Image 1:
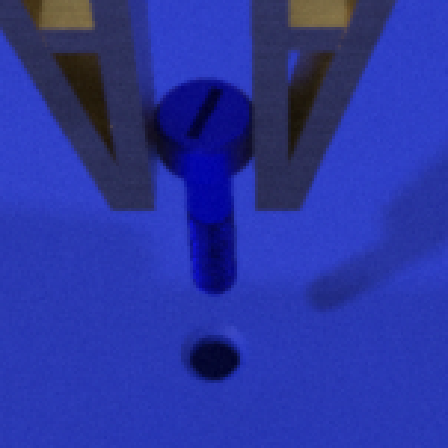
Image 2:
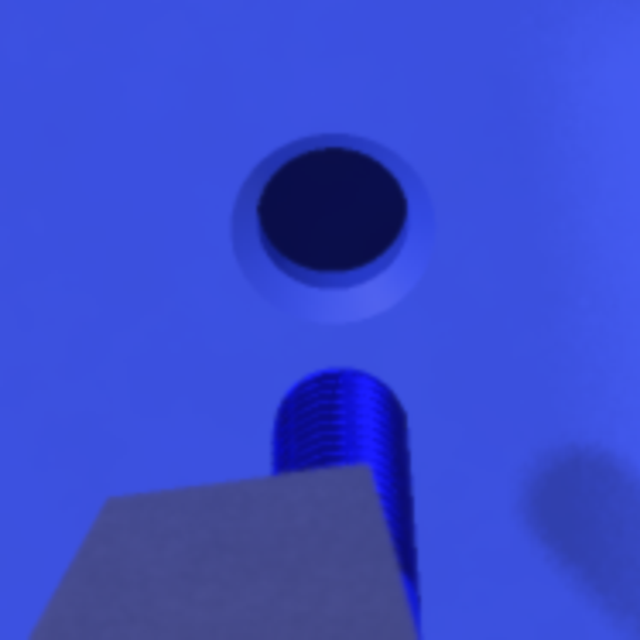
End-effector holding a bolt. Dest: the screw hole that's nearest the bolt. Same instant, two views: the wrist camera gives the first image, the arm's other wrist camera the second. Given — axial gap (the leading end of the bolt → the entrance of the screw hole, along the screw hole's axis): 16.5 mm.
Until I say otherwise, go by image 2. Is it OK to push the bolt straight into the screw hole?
No. Shift the bolt 1 mm towards the camera. Then slide it straight in.
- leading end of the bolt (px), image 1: (214, 277)
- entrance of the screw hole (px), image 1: (214, 352)
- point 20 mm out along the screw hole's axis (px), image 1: (208, 258)
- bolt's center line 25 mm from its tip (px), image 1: (205, 132)
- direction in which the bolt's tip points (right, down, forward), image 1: [0.01, 0.56, 0.83]
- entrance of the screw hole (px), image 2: (333, 229)
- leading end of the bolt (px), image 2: (339, 426)
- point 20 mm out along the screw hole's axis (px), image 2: (340, 456)
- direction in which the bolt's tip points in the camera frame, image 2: [0.00, -0.26, 0.97]
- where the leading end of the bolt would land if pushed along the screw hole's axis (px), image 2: (333, 242)
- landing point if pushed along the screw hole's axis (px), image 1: (219, 353)
